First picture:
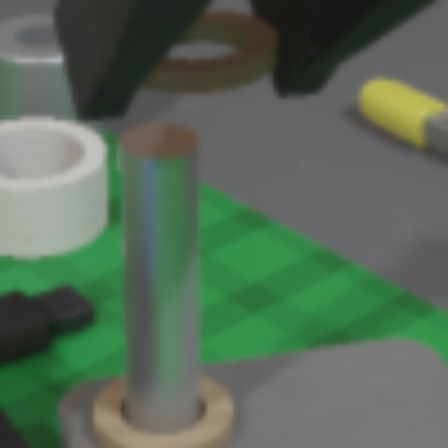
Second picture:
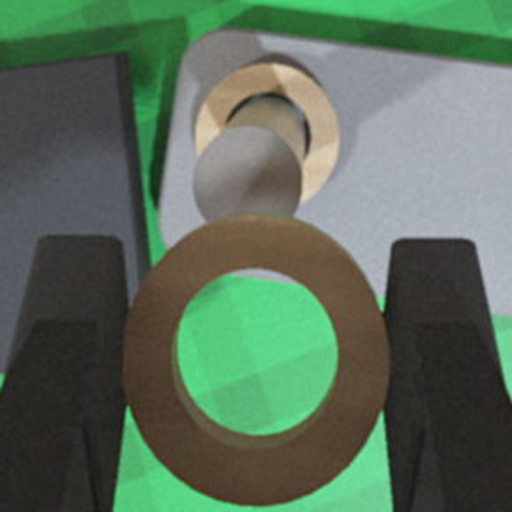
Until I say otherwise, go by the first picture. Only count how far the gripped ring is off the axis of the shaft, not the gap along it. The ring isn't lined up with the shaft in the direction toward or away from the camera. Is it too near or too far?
Too near

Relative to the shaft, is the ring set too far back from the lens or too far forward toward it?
Too far forward toward the lens, 11.6 mm.

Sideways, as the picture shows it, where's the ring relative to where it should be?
Too far right

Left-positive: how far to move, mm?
6.8 mm

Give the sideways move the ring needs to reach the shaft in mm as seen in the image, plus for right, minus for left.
-6.8 mm
